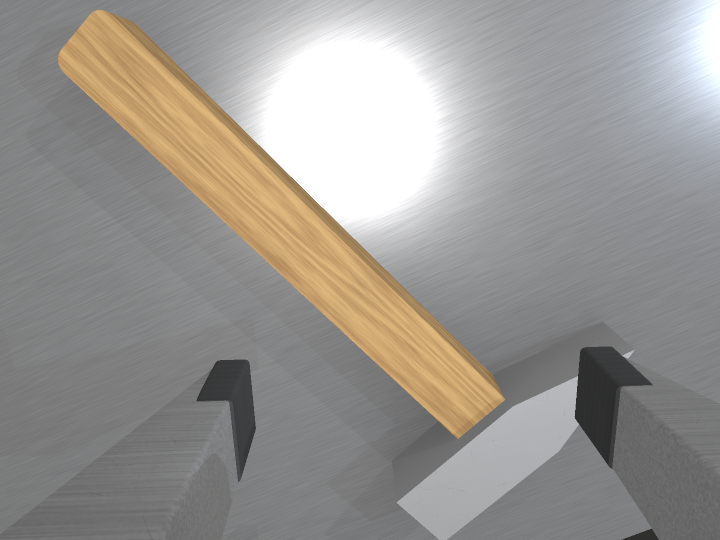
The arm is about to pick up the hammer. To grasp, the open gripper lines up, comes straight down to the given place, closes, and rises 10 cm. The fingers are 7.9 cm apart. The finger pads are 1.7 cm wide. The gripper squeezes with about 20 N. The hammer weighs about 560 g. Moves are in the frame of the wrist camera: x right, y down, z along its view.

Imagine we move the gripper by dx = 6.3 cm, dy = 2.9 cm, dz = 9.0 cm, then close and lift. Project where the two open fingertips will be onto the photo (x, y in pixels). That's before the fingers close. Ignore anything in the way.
[451, 418] and [647, 411]

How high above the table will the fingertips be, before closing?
1.5 cm

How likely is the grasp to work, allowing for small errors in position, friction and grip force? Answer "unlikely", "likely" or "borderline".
unlikely
